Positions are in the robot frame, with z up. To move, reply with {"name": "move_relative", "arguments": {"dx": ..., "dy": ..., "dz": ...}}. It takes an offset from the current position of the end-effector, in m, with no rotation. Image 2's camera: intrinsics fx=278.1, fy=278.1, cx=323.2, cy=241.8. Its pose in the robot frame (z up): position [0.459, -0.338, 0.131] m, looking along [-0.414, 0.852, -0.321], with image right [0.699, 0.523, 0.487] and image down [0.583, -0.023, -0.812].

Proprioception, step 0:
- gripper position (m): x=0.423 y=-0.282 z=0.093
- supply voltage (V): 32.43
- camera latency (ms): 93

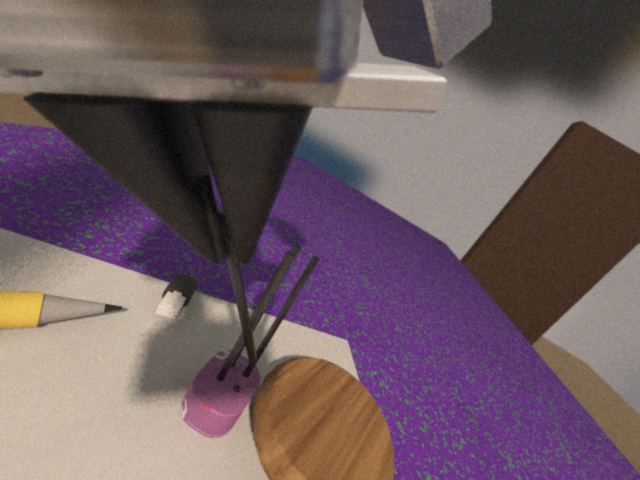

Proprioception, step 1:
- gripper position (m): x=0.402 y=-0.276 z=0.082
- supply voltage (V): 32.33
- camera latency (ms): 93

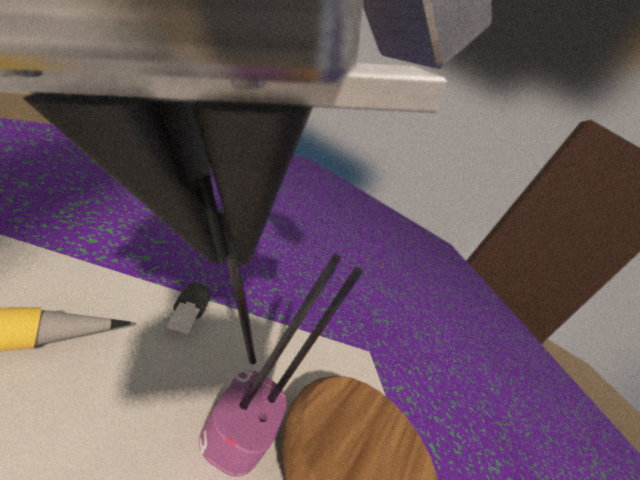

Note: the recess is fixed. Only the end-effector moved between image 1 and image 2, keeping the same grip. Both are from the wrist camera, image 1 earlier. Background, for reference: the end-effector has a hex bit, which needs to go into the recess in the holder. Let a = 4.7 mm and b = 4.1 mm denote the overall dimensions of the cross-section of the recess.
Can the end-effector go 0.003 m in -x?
{"name": "move_relative", "arguments": {"dx": -0.003, "dy": 0.000, "dz": 0.000}}

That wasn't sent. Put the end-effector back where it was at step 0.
{"name": "move_relative", "arguments": {"dx": 0.021, "dy": -0.006, "dz": 0.011}}
